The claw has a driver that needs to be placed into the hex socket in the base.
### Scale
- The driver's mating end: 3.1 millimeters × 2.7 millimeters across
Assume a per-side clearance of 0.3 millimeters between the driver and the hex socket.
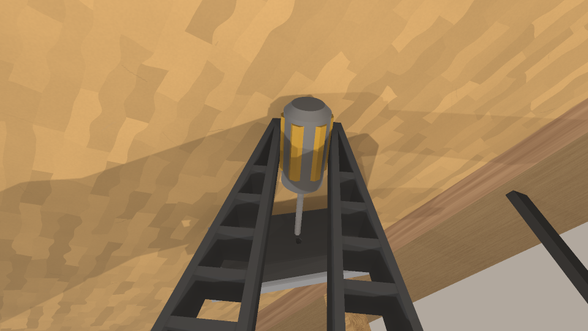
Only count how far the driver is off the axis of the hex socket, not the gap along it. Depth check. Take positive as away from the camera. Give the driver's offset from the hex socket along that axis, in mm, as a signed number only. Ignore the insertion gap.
+1.6
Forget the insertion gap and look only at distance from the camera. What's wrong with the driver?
Too far from the camera.
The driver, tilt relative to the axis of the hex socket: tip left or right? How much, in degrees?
Right, 5 degrees
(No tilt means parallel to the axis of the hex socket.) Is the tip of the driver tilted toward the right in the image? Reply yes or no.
yes
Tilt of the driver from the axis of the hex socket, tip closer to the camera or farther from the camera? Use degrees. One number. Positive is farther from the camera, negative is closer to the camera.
-13
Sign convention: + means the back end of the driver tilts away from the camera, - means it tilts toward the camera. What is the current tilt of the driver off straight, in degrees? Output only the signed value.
+13
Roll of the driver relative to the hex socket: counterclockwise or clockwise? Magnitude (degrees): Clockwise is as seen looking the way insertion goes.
Unclear from this view: somewhere between 55 degrees clockwise and 10 degrees clockwise. A closer look or another angle would help.
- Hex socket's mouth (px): [298, 240]
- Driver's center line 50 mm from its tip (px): [303, 155]
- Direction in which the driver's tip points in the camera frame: [-0.05, 0.82, 0.57]
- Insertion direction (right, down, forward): [-0.09, 0.65, 0.76]
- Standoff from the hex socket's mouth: 4.7 mm
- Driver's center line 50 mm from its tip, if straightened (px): [310, 175]
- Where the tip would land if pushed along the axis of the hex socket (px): [296, 237]
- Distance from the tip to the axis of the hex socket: 2.1 mm
